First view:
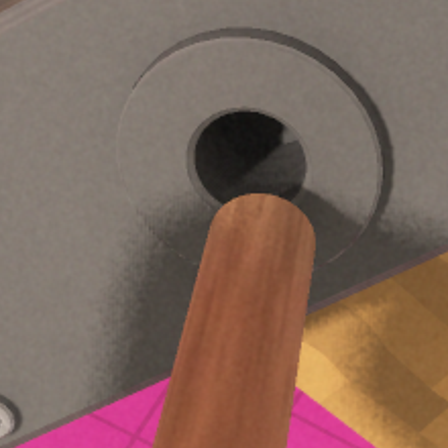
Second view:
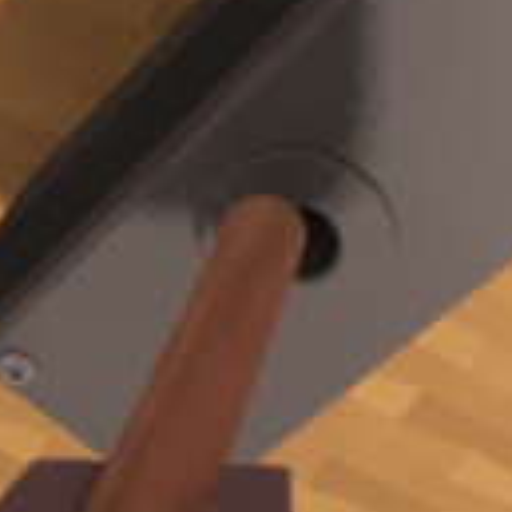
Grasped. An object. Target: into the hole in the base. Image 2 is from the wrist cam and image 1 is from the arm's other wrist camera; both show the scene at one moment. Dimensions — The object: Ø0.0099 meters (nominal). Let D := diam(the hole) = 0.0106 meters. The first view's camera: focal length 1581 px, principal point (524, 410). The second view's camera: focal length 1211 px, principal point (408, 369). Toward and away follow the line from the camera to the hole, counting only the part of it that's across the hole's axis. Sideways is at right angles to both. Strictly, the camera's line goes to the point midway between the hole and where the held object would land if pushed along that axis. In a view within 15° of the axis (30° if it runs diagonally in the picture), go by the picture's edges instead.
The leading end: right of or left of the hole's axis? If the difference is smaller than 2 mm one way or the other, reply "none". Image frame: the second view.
Left
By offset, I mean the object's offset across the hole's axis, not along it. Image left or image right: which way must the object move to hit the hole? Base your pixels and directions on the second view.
Image right
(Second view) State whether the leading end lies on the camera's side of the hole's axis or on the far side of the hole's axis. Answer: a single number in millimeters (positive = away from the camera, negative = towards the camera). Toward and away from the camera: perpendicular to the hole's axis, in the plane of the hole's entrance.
-3.4
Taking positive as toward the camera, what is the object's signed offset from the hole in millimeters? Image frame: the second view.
+3.4 mm
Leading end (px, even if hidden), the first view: (263, 234)
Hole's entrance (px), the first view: (249, 166)
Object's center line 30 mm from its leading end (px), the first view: (226, 418)
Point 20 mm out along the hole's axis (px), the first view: (214, 269)
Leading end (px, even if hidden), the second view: (267, 227)
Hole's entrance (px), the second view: (297, 245)
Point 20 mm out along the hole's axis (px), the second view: (274, 327)
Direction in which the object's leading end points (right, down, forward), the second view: [0.09, -0.54, 0.83]
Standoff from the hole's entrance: 4.0 mm
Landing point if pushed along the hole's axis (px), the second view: (272, 213)
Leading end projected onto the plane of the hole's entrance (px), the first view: (269, 215)
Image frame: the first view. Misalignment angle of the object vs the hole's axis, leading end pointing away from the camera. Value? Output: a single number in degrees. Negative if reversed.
0
